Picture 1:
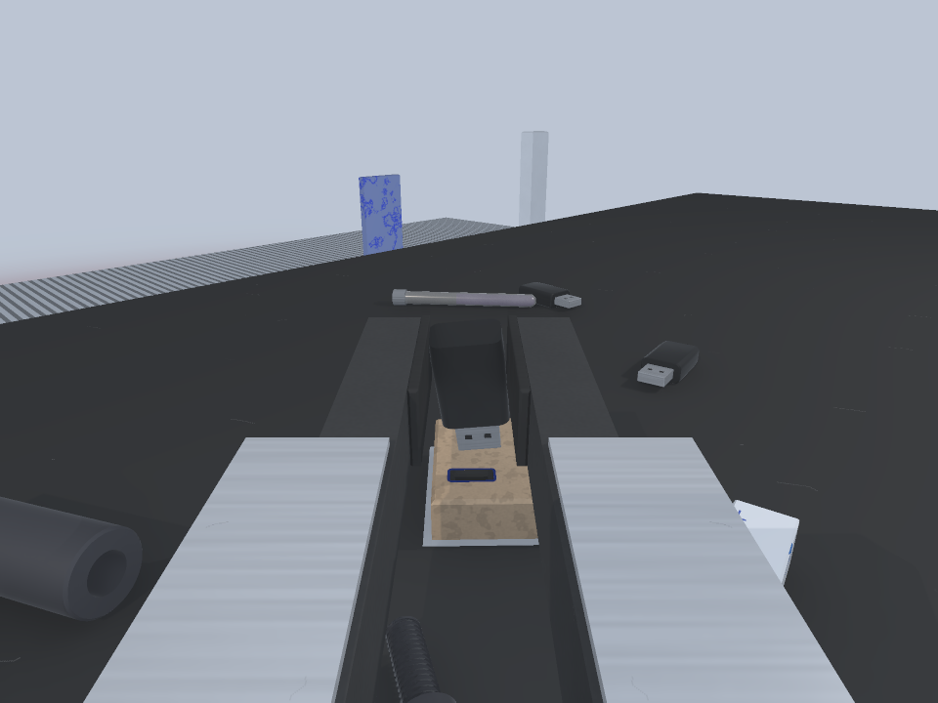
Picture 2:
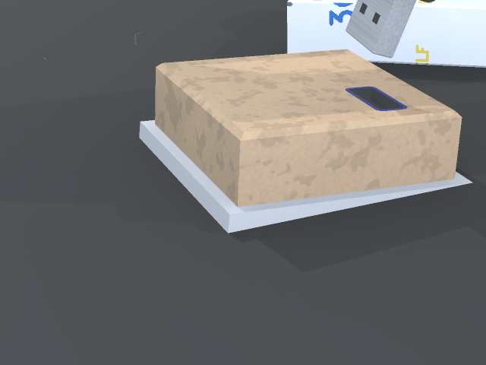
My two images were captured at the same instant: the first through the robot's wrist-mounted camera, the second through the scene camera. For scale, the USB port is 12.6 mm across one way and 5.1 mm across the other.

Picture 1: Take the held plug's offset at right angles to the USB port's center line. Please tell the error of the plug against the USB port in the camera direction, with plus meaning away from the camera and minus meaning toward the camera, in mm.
+1.4 mm
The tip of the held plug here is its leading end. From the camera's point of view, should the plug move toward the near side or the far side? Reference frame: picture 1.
Toward the near side.
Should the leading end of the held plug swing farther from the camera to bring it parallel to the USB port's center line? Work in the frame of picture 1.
No
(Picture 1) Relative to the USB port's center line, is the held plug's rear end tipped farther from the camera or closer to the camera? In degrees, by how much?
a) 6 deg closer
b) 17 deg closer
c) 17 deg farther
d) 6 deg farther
b
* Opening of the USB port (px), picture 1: (471, 475)
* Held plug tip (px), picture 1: (479, 443)
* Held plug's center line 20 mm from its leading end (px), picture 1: (473, 394)
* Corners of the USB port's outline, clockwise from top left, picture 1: (449, 470), (492, 469), (493, 480), (449, 480)
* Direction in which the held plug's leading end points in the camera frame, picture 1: [0.10, 0.75, 0.66]
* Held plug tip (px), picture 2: (368, 44)
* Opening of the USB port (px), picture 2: (375, 98)
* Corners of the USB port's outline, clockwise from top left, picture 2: (348, 89), (371, 87), (404, 107), (380, 110)
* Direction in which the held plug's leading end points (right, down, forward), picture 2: [-0.34, 0.88, 0.34]
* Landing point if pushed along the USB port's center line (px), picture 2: (363, 95)
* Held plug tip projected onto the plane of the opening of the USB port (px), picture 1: (479, 472)
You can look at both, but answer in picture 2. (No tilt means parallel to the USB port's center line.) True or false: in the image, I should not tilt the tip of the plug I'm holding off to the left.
True
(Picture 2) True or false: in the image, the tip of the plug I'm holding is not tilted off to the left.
False
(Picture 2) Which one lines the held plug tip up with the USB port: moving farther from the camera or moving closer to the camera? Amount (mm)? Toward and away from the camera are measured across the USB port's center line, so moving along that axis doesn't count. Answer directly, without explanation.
1.3 mm closer
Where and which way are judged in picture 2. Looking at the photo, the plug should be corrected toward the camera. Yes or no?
Yes
